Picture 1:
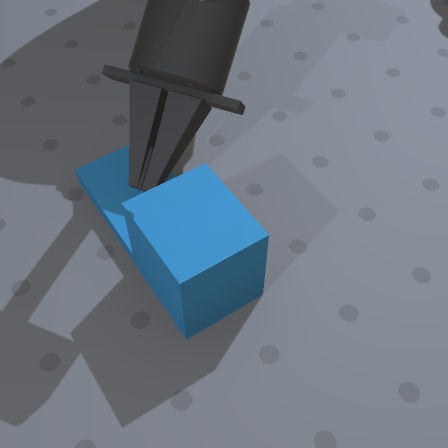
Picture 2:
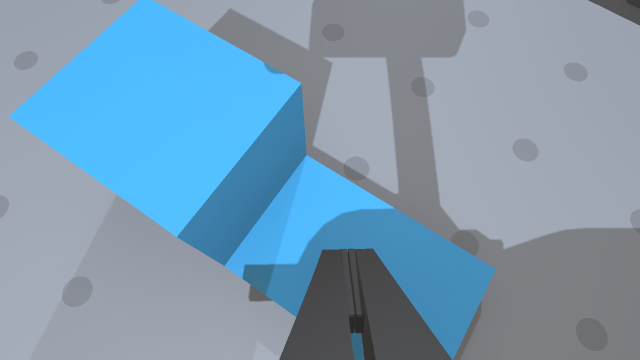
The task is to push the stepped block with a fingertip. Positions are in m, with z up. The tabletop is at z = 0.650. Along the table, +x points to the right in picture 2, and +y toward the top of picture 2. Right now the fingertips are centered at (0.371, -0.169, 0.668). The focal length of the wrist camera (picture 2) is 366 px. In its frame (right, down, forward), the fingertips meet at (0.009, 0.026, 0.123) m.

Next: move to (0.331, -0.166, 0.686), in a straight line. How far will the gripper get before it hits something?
About 0.033 m
